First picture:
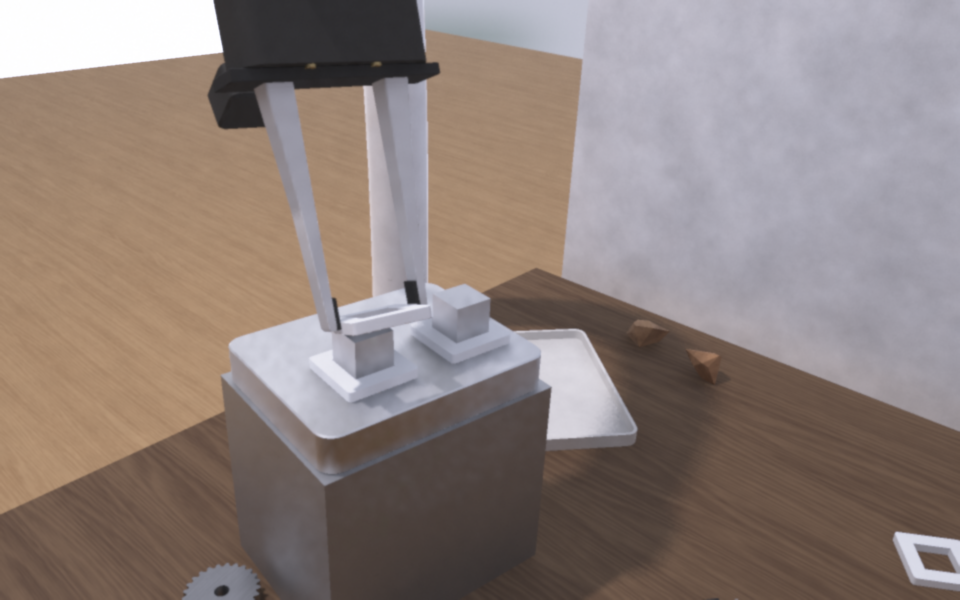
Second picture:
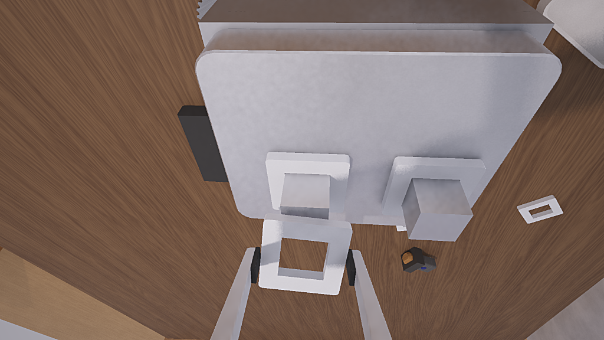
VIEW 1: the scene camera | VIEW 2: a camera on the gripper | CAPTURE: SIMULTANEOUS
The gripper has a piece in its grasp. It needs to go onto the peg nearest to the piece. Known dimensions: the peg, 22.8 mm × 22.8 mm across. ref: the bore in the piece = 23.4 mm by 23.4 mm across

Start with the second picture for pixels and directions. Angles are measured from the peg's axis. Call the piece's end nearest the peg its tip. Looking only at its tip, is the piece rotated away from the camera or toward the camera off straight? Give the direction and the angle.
Away from the camera, 23.3°
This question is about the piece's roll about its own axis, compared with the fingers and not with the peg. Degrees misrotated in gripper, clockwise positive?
+6.0°
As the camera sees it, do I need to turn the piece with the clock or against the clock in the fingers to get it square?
against
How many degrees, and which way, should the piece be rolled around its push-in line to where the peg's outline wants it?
7.0° counterclockwise.
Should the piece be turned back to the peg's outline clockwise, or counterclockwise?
counterclockwise
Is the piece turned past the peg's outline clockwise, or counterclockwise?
clockwise
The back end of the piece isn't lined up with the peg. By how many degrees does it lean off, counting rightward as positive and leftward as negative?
+2.1°
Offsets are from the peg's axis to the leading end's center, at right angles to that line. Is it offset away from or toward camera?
Away
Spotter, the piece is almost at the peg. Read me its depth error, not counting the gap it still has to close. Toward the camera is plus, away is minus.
-14.9 mm
